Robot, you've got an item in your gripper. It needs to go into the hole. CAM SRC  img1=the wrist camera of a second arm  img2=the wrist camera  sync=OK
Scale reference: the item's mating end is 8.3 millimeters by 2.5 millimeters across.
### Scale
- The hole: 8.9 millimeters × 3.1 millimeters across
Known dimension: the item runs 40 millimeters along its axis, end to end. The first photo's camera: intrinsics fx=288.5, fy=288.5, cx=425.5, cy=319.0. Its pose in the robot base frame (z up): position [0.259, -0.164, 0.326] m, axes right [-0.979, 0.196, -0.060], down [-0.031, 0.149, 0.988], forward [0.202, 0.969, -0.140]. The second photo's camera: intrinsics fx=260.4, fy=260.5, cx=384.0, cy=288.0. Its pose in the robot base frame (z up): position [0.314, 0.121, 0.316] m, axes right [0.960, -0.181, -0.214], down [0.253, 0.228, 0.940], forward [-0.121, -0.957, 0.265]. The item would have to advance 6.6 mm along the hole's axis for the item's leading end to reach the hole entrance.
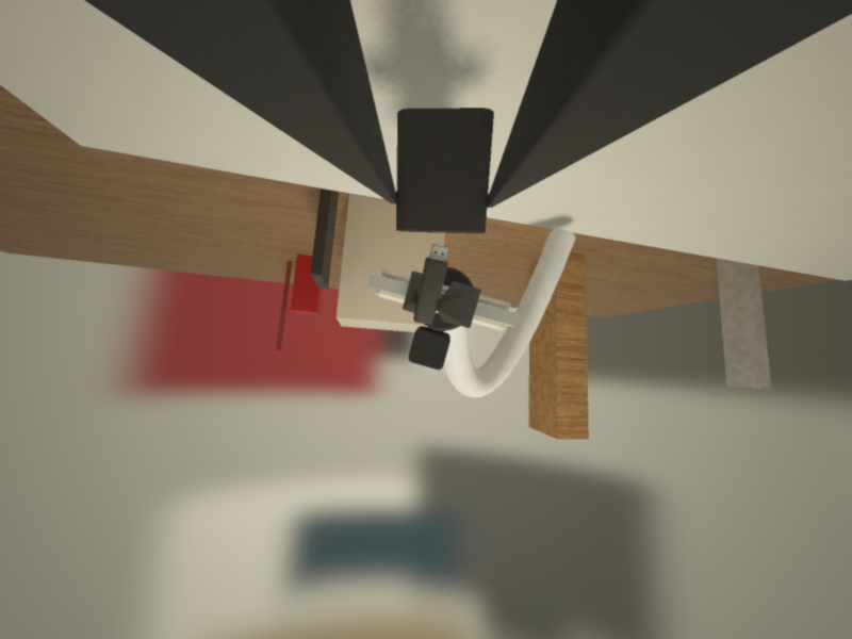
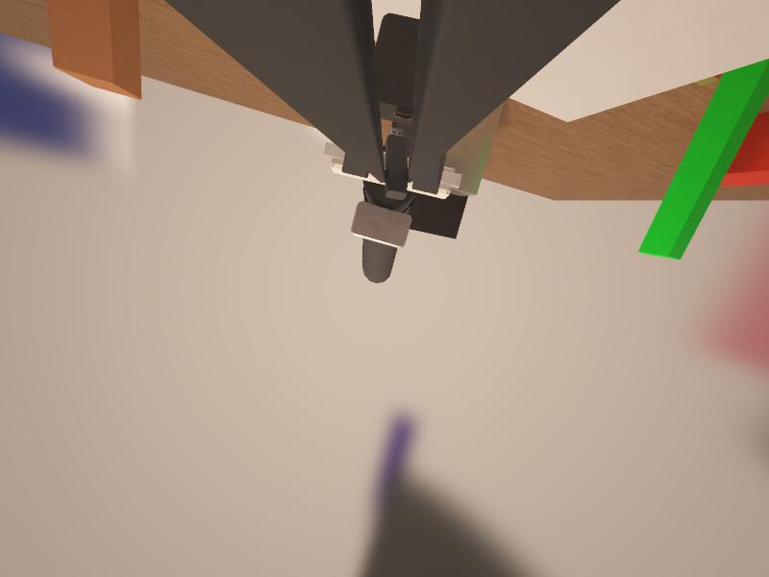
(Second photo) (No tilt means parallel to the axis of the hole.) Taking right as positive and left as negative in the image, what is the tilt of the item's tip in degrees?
-10.6°
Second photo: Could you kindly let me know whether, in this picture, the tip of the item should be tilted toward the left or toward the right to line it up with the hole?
The tip should be tilted toward the right.
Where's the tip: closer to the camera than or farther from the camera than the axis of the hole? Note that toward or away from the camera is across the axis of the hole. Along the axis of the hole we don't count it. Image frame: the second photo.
farther
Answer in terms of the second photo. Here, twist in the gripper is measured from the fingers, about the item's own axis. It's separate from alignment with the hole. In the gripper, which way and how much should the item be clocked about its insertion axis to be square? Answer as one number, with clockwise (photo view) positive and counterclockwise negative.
-17.6°
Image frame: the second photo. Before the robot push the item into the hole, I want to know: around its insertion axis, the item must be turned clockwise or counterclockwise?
Counterclockwise
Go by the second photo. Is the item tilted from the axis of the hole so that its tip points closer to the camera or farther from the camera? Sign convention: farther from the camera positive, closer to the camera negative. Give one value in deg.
10.7
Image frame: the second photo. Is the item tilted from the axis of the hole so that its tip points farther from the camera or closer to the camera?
farther
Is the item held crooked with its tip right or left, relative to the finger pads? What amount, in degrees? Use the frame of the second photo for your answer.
0.0 degrees
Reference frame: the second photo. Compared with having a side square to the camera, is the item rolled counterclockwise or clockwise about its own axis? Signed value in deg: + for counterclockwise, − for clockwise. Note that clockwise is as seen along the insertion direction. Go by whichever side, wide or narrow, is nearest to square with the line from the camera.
-17.6
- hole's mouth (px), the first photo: [437, 231]
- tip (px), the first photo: [440, 245]
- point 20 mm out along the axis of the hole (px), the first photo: [435, 273]
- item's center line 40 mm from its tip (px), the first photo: [422, 320]
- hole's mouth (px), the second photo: [403, 115]
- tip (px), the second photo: [396, 129]
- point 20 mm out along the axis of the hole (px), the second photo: [394, 150]
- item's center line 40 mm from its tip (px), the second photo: [396, 195]
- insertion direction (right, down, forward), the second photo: [0.22, -0.97, 0.09]
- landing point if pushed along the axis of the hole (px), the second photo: [398, 118]
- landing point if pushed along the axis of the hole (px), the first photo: [441, 231]
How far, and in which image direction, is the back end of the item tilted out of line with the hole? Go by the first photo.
11.0° to the left
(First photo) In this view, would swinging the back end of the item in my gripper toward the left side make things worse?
Yes
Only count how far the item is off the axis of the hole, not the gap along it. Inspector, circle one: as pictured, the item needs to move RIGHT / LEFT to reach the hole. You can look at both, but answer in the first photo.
Left
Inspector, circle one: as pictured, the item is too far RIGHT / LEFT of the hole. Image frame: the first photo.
Right
